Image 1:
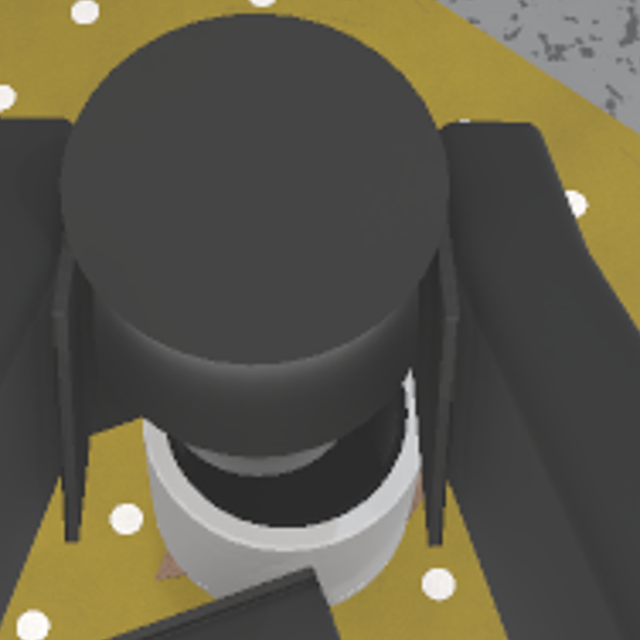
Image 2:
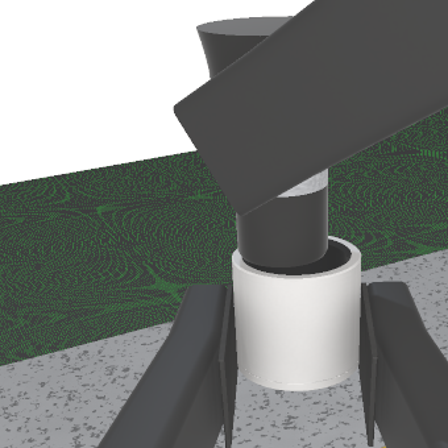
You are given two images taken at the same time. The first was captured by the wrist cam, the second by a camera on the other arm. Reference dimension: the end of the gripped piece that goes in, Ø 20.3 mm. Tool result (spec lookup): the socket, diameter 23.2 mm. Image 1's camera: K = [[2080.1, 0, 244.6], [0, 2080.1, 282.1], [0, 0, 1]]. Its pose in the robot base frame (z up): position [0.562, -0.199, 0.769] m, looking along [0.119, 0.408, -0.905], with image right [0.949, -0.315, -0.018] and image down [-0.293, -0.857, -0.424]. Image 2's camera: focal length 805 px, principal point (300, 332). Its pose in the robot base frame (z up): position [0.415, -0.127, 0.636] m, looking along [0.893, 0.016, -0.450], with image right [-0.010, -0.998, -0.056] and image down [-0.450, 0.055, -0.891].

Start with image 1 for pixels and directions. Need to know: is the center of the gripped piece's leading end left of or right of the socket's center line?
Left
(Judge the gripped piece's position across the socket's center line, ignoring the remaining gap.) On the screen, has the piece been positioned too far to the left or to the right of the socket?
It has been positioned too far to the left.
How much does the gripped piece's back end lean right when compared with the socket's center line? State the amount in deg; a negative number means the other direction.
-0.8
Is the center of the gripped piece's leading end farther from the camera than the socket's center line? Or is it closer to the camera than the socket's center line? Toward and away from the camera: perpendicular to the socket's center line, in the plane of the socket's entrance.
Farther
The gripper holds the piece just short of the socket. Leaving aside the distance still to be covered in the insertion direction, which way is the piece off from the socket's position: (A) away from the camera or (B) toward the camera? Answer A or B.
A
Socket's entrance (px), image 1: (285, 410)
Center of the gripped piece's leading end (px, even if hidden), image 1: (259, 384)
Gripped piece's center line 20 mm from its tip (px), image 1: (257, 311)
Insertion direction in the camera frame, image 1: [0.00, 0.39, 0.92]
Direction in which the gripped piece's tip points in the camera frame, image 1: [0.02, 0.39, 0.92]
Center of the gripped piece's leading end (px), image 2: (283, 250)
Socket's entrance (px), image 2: (296, 254)
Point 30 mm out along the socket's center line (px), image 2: (294, 121)
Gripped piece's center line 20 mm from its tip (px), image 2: (280, 163)
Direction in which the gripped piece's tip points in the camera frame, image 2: [0.02, 0.89, 0.46]
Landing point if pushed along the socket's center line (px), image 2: (283, 257)
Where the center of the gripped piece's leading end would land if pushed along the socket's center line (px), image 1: (259, 389)
